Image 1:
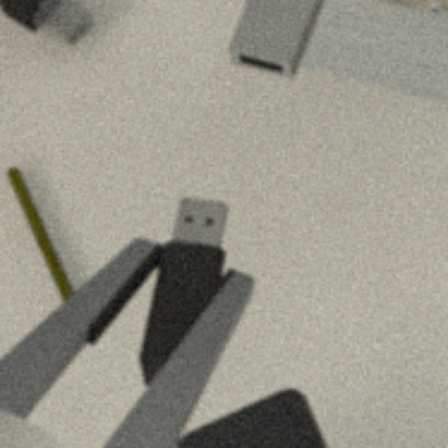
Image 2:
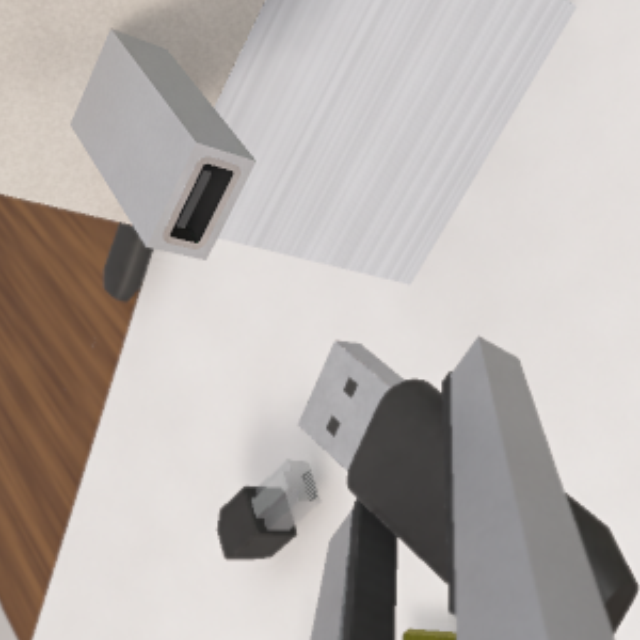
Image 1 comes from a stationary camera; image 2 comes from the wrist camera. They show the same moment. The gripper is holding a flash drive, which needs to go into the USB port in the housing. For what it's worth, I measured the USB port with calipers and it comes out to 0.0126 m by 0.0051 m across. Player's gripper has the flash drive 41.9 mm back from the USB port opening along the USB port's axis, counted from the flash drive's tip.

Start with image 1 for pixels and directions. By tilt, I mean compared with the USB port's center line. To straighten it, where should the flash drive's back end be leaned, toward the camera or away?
It should be leaned toward the camera.

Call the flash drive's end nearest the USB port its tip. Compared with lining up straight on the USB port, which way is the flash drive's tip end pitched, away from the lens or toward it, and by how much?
Toward the lens, 3°

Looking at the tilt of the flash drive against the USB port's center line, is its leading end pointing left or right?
Left

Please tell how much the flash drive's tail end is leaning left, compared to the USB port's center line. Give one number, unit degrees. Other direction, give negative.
-10
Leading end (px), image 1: (205, 202)
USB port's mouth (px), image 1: (261, 63)
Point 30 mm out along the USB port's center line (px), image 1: (221, 161)
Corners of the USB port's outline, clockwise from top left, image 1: (238, 53), (282, 64), (284, 73), (239, 62)
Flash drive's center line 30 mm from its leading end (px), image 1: (180, 317)
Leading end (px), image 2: (328, 383)
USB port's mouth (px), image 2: (201, 204)
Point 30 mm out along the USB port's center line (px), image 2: (287, 325)
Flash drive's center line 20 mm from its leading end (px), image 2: (430, 473)
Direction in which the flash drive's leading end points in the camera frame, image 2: [-0.65, -0.51, 0.56]
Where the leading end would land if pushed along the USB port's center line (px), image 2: (201, 204)
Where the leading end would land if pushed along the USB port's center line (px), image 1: (261, 63)
